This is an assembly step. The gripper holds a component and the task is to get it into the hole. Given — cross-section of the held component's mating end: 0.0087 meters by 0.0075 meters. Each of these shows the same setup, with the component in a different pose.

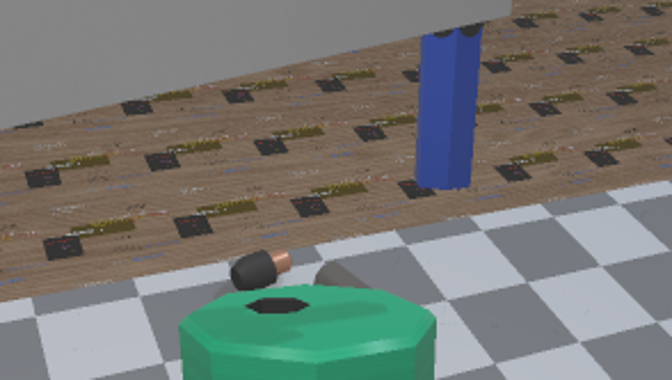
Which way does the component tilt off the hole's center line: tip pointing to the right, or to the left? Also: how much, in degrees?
left, 1 degree
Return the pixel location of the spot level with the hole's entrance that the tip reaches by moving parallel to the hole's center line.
[436, 300]
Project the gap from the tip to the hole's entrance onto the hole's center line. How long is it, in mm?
18 mm

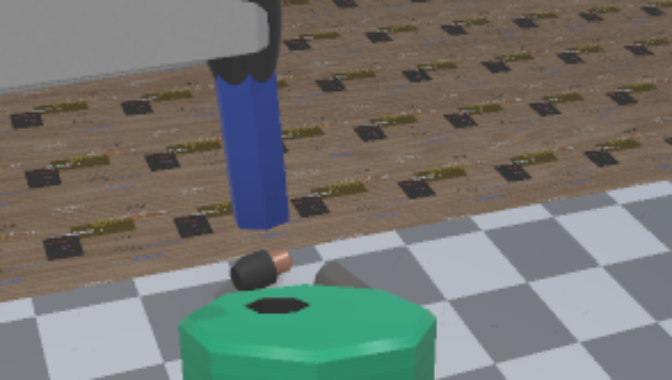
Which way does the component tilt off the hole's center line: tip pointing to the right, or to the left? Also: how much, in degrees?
right, 4 degrees
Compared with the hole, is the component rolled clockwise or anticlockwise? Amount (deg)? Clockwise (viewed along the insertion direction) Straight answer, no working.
clockwise, 20 degrees
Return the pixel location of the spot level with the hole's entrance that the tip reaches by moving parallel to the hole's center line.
[264, 305]
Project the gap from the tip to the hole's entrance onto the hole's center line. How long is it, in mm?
13 mm

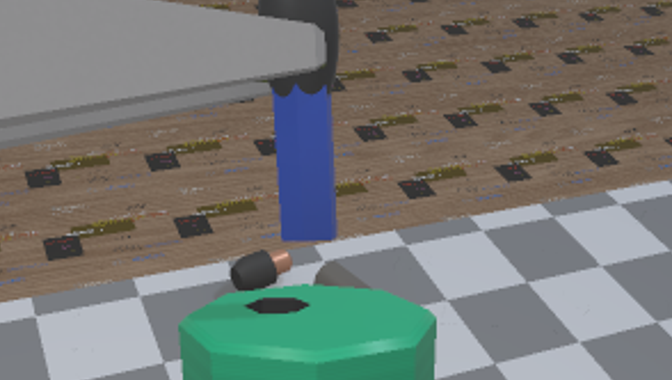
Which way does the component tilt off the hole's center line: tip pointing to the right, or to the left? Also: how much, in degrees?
right, 2 degrees
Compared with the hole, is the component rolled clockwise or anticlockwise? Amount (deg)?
anticlockwise, 17 degrees
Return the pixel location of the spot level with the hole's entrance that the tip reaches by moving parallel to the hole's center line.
[311, 305]
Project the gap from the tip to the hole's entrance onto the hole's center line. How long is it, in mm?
10 mm

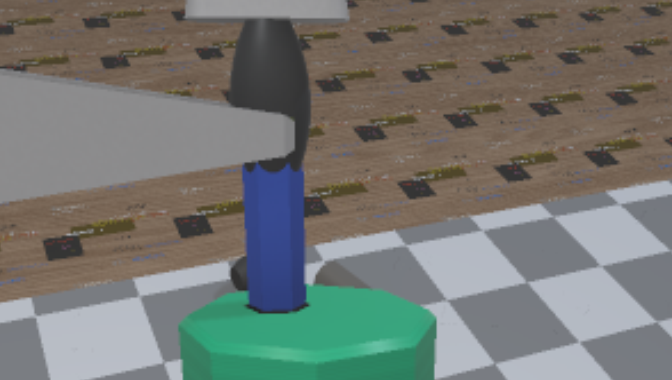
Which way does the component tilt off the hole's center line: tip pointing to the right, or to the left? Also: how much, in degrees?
0 degrees
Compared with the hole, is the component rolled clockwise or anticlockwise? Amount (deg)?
0 degrees
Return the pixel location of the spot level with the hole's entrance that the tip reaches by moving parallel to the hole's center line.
[277, 305]
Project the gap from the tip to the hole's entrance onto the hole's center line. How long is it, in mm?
0 mm

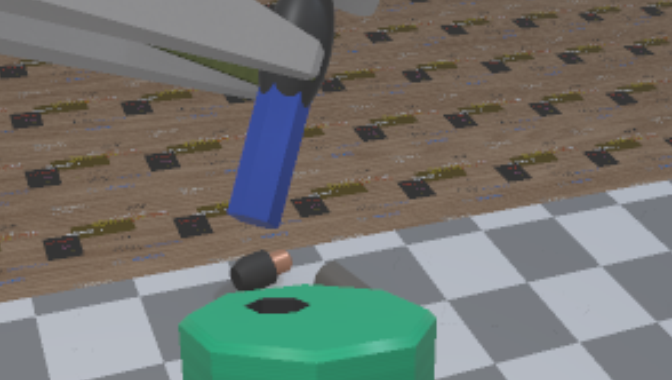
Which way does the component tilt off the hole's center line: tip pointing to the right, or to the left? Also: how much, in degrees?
left, 17 degrees
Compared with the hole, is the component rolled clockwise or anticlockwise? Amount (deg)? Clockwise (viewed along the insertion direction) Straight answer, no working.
anticlockwise, 3 degrees
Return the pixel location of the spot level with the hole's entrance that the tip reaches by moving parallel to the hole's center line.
[255, 285]
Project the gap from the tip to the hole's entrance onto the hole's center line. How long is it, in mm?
11 mm

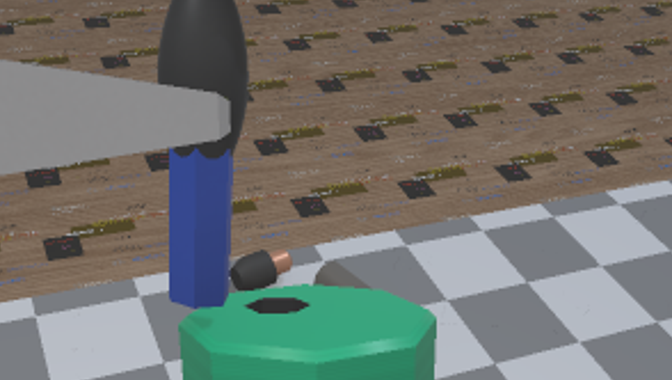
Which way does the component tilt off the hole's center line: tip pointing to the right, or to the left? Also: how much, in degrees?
left, 5 degrees
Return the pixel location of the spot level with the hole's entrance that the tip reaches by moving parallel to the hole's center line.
[201, 321]
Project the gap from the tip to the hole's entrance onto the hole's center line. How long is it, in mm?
3 mm

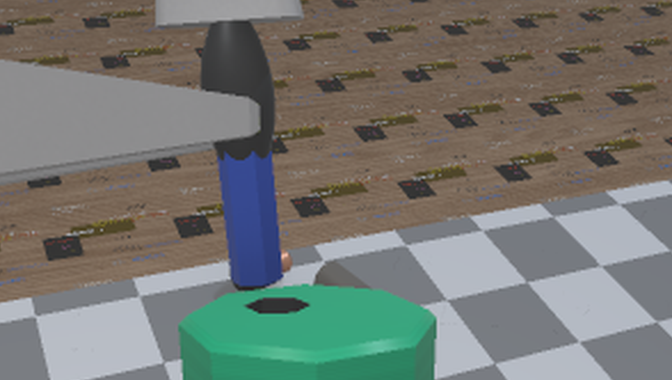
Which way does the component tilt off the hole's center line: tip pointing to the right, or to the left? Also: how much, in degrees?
right, 3 degrees
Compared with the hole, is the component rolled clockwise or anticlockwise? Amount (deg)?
clockwise, 8 degrees
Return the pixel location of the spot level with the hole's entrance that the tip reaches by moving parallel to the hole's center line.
[257, 285]
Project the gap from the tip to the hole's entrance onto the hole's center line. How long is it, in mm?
1 mm

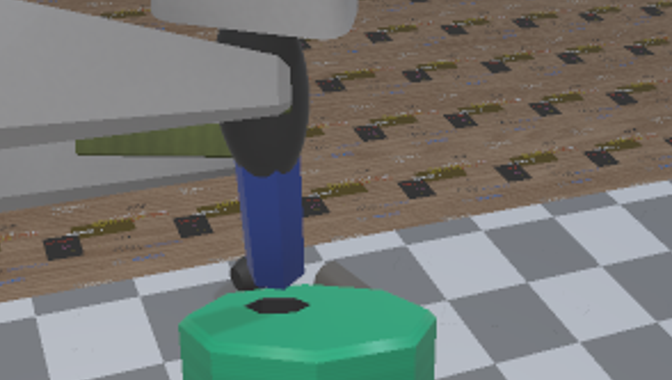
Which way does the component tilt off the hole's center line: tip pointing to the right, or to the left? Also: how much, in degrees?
right, 2 degrees
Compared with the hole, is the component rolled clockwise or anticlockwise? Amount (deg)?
clockwise, 15 degrees
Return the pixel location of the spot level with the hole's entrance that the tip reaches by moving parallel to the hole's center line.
[277, 308]
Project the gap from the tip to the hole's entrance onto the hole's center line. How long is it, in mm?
6 mm
